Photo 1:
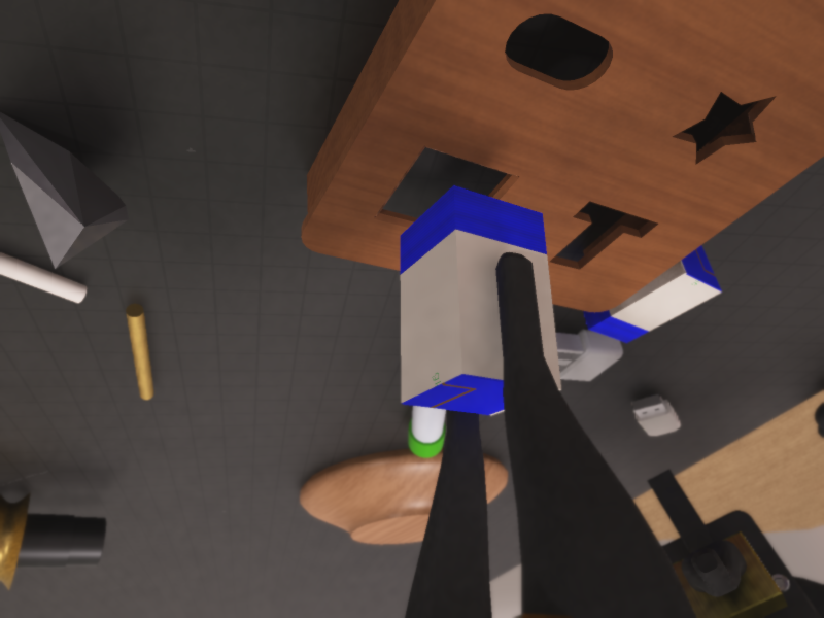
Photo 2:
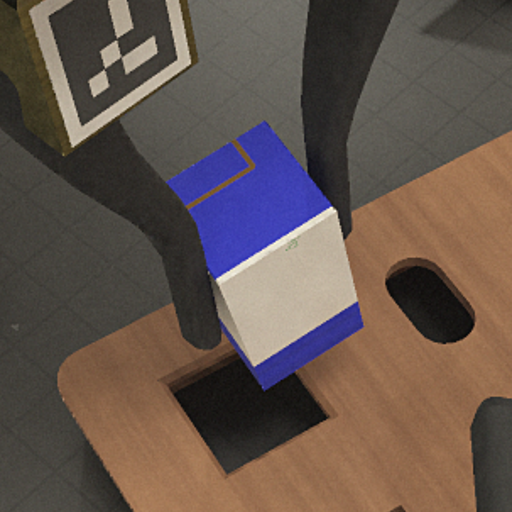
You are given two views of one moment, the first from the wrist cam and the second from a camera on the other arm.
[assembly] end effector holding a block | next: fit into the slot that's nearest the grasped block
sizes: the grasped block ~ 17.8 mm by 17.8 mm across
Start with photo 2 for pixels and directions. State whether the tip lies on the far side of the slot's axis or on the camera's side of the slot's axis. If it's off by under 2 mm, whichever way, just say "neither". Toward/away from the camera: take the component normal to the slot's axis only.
far side

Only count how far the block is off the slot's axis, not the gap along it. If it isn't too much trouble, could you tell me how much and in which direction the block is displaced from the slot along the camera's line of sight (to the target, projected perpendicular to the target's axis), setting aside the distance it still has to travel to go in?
5.8 mm away from the camera

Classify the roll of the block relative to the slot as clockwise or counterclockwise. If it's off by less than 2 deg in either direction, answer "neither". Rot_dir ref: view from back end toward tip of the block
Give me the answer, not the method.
neither

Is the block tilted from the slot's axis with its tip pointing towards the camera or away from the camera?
away

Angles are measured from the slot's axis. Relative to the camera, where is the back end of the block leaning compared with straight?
Toward the camera

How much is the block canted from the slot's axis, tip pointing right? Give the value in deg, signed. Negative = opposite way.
9

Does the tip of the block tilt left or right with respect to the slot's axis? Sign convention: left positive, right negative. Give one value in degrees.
-9

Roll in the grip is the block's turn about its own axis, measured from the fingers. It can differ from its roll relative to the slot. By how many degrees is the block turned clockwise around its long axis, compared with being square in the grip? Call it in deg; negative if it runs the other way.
14

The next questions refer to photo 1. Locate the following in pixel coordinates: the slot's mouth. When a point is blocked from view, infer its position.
[445, 198]

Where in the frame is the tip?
[469, 223]

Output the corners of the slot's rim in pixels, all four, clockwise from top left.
[426, 151], [513, 178], [460, 237], [379, 216]

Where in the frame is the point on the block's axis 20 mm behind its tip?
[475, 331]

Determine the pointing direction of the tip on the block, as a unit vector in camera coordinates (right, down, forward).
[-0.01, -0.92, 0.39]

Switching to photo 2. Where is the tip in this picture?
[283, 317]

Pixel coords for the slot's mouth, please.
[247, 397]

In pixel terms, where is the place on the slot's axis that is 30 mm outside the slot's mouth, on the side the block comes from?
[238, 286]

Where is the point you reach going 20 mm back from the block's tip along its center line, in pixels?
[258, 246]

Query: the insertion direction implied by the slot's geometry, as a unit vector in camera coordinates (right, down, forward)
[-0.01, 0.44, 0.90]

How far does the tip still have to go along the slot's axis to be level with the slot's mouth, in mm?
13.5 mm

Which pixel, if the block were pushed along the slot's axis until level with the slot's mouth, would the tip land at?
[285, 364]

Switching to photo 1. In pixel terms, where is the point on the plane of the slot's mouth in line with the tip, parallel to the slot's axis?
[458, 167]
